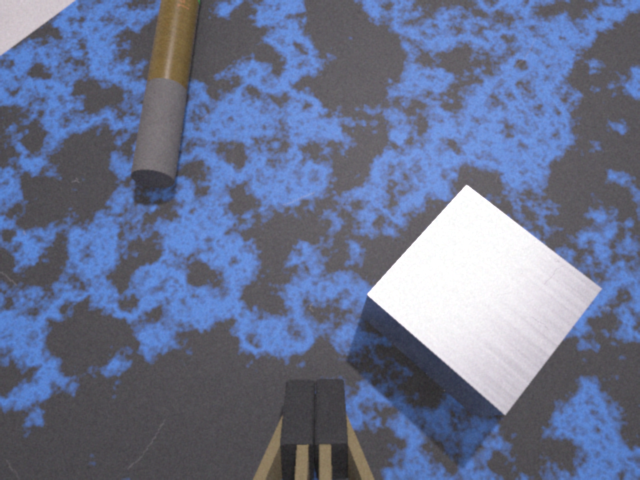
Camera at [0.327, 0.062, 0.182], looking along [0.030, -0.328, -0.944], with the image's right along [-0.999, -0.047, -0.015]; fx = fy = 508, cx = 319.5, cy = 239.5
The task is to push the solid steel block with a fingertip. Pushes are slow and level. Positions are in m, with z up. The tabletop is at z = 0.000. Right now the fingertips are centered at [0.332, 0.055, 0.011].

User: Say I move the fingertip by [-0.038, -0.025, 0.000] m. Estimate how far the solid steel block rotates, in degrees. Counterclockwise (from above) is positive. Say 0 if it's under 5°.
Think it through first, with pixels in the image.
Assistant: The push goes from [315, 395] to [433, 325].
In the image, it goes mostly right.
The center of mass is at [469, 303]. Projected to the push's height, it's at [465, 306].
The push's line passes through the center of mass.
Pushing right, through the center of mass, slides it with almost no turn.
Answer: 0
